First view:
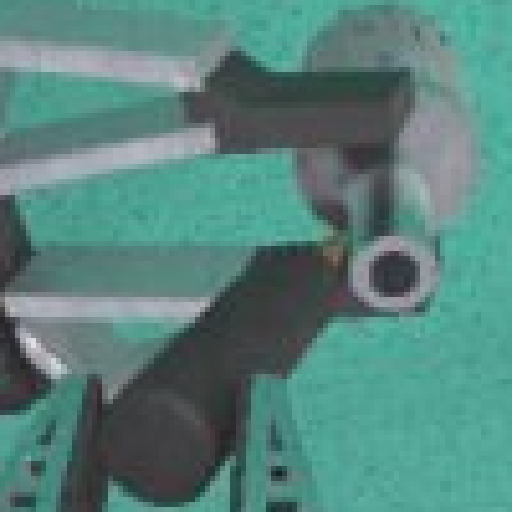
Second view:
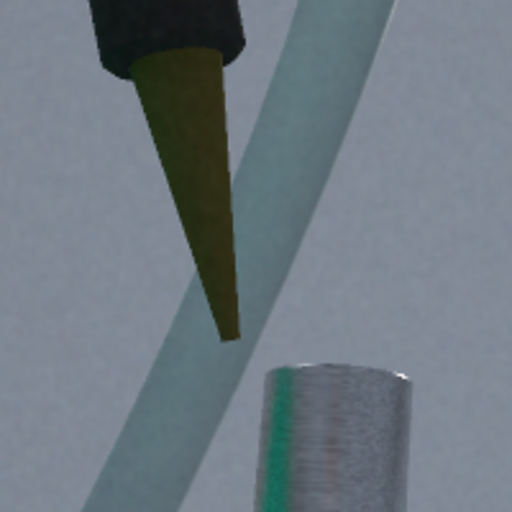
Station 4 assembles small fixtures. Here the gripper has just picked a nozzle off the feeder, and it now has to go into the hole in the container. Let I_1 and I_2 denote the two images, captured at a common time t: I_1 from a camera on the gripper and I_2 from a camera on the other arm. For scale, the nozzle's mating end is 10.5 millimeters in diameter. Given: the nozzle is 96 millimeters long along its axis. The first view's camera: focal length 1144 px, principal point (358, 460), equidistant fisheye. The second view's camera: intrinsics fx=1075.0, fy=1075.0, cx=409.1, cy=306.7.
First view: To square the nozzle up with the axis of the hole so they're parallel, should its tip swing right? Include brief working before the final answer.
Tip at (343, 235)
50 mm back along its center line: (265, 321)
If it were straight, that would be at (342, 386)
The difference has a component of 73.1 px left
At about 6.32 px/mm, that's 73.1 / 6.32 = 11.6 mm
Its back end leans asin(11.6 / 50) = 13° that way, so its tip points right
Answer: No
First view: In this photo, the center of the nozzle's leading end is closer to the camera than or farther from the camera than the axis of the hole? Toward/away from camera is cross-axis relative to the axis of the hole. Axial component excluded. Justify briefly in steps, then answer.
The first view: tip at (343, 235), hole at (393, 274)
The second view: tip at (231, 340), hole at (339, 376)
Let g be the gap along the axis, d the offset away from the first view's camera, and s the offset to the right in the first view
s ≈ -9.8 mm
In the first view it looks -8.4 mm out along the axis: 0.51 g + 0.86 d + 0.04 s = -8.4
In the second view it looks 3.3 mm out along the axis: 0.99 g + 0.03 d - 0.16 s = 3.3
Solving: g = 2.1 mm, d = -10.5 mm
Answer: Closer
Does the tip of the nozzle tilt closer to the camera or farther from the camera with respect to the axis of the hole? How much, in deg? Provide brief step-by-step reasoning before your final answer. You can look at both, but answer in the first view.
Tip at (343, 235)
50 mm back along its center line: (265, 321)
If it were straight, that would be at (342, 386)
The difference has a component of 57.7 px closer to the camera
At about 5.21 px/mm, that's 57.7 / 5.21 = 11.1 mm
Its back end leans asin(11.1 / 50) = 13° that way, so its tip points farther from the camera
Answer: Farther, 13 degrees
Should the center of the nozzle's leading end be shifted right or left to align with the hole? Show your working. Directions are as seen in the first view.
Tip at (343, 235), hole at (393, 274)
Gap along the axis ≈ 2.1 mm
Pushed straight in, it lands at (343, 230)
Its miss has a component of 49.2 px left
Scale that way ≈ 5.01 px/mm
Offset = 49.2 / 5.01 = 9.8 mm
Answer: Right
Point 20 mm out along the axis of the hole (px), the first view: (397, 329)
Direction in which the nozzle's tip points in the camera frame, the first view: [0.23, -0.45, 0.86]
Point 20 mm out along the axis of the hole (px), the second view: (350, 217)
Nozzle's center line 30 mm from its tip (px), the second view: (179, 80)
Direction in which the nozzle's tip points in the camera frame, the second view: [0.20, 0.98, -0.03]
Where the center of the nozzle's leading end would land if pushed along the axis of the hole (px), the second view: (229, 358)
